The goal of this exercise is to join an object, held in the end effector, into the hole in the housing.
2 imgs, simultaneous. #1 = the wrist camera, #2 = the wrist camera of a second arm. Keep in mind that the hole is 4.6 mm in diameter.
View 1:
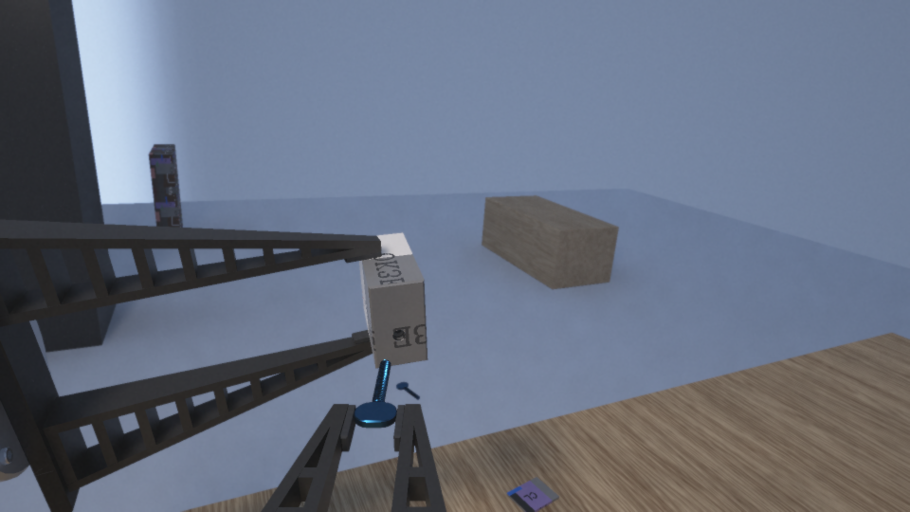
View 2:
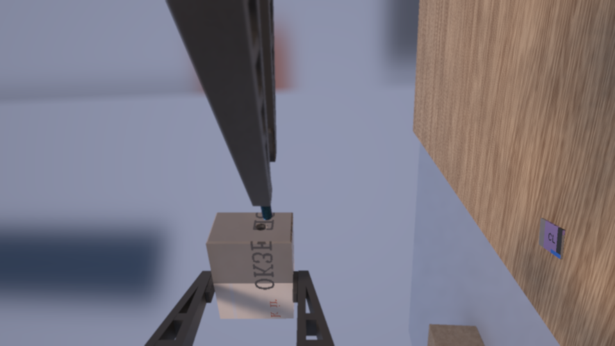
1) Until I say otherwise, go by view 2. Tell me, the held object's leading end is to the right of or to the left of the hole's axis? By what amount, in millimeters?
Right, 2.8 mm
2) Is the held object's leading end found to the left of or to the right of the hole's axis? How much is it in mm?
Right, 2.8 mm
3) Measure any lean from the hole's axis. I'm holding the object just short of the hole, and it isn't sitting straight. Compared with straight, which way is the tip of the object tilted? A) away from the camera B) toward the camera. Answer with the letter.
A
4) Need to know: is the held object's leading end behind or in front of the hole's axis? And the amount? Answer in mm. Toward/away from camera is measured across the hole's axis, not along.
In front, 7.1 mm
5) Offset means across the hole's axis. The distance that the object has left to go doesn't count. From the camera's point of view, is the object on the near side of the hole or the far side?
The near side.
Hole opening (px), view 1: [399, 335]
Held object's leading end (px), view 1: [385, 364]
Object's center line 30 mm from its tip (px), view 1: [374, 423]
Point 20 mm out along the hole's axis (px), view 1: [408, 367]
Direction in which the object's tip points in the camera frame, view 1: [0.00, -0.37, 0.93]
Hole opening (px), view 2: [261, 226]
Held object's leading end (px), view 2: [267, 216]
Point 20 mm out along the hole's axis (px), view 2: [257, 187]
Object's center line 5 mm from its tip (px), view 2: [266, 208]
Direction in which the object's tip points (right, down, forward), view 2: [0.02, 0.71, 0.71]
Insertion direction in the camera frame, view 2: [0.00, 0.86, 0.51]
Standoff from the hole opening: 10.7 mm
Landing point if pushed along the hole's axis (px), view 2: [268, 237]
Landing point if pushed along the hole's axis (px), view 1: [381, 347]
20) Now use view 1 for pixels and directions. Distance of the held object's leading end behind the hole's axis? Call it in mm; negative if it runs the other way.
2.8
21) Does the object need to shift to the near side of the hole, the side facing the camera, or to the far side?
near
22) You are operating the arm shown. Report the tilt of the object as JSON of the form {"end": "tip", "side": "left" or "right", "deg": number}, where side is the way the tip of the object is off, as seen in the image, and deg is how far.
{"end": "tip", "side": "right", "deg": 14}
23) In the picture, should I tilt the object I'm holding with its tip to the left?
Yes
